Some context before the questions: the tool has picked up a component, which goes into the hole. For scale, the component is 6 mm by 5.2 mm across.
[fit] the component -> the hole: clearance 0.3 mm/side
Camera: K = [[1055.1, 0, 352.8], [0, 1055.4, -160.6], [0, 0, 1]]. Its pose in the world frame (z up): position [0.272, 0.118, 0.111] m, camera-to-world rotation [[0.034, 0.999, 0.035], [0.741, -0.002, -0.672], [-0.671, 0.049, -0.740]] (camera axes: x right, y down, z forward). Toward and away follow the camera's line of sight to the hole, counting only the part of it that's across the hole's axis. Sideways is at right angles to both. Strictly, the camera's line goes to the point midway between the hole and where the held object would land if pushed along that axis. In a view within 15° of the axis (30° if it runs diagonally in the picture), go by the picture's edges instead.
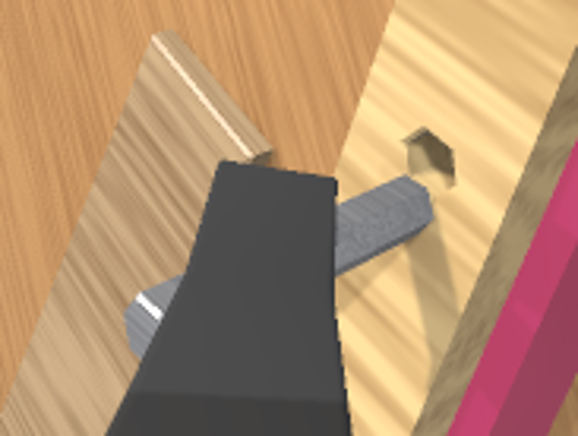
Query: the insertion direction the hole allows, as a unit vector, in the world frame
[0.00, 0.00, -1.00]
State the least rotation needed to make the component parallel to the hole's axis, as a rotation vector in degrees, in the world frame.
[0, 0, 0]
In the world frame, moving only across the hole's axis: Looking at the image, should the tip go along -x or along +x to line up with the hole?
-x
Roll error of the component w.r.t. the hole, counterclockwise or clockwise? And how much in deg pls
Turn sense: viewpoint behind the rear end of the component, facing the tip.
Counterclockwise, 10°
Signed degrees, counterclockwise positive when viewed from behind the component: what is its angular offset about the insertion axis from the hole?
+10
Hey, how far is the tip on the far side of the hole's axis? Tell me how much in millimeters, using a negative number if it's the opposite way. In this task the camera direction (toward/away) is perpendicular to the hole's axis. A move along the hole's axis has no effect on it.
3.6
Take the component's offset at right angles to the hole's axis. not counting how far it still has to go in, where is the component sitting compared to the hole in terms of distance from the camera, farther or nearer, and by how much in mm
farther, 3.6 mm
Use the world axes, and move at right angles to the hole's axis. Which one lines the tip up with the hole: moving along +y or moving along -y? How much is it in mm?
+y, 1.8 mm
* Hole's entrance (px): x=427, y=165
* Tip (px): x=413, y=203
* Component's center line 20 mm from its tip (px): x=268, y=273
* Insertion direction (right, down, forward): [0.67, -0.05, 0.74]
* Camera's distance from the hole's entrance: 11.0 cm
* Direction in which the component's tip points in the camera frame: [0.67, -0.05, 0.74]
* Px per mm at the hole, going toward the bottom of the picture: 10.5
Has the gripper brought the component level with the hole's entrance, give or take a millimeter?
Yes
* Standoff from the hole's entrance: 0.2 mm
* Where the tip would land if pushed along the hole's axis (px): x=414, y=202
